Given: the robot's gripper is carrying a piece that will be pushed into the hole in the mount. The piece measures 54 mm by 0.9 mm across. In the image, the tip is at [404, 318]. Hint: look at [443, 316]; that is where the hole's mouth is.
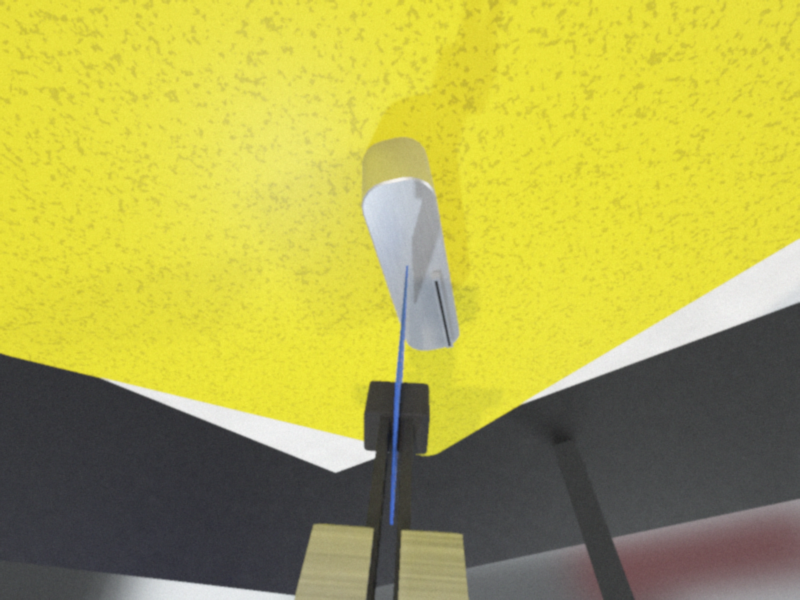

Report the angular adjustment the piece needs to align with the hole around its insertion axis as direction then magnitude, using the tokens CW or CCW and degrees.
CCW 14.4
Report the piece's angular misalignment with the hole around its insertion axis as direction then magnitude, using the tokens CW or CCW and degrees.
CW 14.4
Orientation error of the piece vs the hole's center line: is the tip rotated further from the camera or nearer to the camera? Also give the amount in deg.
21.7° further
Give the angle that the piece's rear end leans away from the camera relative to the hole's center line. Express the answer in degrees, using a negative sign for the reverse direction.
-21.7
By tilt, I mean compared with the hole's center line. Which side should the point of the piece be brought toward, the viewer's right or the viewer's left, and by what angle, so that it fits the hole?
The viewer's left, 3.1°
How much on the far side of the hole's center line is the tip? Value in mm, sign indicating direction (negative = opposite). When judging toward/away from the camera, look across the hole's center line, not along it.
-20.9
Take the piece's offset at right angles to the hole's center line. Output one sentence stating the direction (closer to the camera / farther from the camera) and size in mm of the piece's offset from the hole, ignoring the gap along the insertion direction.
The piece is 20.9 mm closer to the camera.
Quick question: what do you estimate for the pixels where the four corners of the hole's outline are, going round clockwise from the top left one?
[434, 282], [437, 281], [450, 345], [448, 345]
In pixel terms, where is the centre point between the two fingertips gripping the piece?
[398, 400]
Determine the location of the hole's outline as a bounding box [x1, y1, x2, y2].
[434, 281, 450, 345]
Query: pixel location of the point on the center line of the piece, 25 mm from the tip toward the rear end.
[402, 346]
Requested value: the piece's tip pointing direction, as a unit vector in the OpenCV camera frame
[0.05, -0.43, 0.90]
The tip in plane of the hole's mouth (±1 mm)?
no
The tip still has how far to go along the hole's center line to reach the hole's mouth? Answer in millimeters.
16.0 mm
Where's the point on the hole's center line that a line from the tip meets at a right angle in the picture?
[447, 340]
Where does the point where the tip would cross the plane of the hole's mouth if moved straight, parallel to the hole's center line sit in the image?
[402, 294]
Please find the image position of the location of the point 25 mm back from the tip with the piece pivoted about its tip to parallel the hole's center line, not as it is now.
[408, 362]
